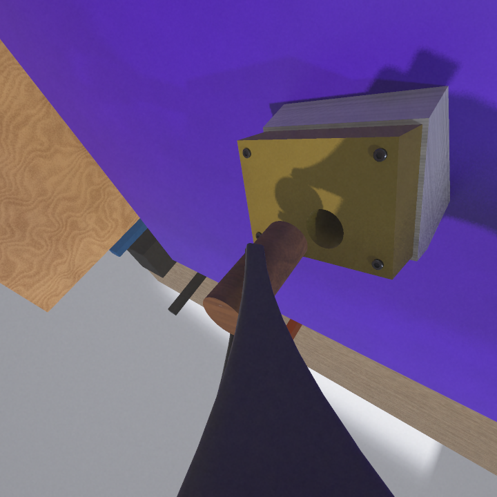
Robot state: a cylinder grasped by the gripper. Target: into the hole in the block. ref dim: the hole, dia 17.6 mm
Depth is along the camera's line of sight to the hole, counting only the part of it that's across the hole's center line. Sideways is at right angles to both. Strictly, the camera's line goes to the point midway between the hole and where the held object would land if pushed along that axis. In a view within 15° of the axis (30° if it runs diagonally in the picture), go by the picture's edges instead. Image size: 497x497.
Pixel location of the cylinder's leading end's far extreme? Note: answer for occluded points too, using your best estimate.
(275, 247)
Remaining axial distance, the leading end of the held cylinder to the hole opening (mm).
21.1 mm
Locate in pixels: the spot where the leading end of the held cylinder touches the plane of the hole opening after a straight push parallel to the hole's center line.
(317, 219)
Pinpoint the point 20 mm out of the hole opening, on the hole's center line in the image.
(295, 249)
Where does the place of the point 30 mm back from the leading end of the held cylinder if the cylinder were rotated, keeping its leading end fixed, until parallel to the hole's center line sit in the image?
(230, 277)
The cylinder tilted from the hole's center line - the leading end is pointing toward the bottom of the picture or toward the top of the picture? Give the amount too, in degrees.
up, 14 degrees
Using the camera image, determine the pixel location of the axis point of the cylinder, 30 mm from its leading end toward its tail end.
(242, 295)
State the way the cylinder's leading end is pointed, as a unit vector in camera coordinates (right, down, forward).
[0.54, -0.61, 0.57]
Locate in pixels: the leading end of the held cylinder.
(286, 239)
